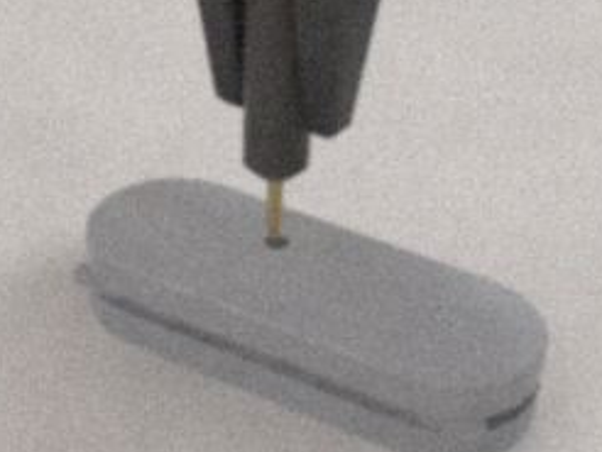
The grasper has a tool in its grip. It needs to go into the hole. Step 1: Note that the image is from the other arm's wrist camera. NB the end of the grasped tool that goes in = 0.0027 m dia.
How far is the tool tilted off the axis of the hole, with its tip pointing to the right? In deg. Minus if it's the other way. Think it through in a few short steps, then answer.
Tip at (273, 241)
30 mm back along its center line: (278, 87)
If it were straight, that would be at (278, 87)
The difference has a component of 0.0 px to the left
At about 6.2 px/mm, that's 0.0 / 6.2 = 0.0 mm
Its top leans asin(0.0 / 30) = 0° that way
=> 0

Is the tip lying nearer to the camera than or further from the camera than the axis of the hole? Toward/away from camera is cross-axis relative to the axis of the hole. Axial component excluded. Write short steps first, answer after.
Tip at (273, 241), hole at (276, 241)
Gap along the axis ≈ 6.6 mm
Pushed straight in, it lands at (272, 272)
Its miss has a component of 31.5 px nearer to the camera
Scale that way ≈ 3.13 px/mm
Offset = 31.5 / 3.13 = 10.1 mm
=> Nearer

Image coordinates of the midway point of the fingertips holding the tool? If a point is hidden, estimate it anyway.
(282, 114)

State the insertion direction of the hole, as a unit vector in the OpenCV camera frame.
[-0.06, 0.79, 0.61]

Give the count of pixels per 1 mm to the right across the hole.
5.5

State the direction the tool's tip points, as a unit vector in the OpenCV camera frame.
[-0.06, 0.79, 0.61]
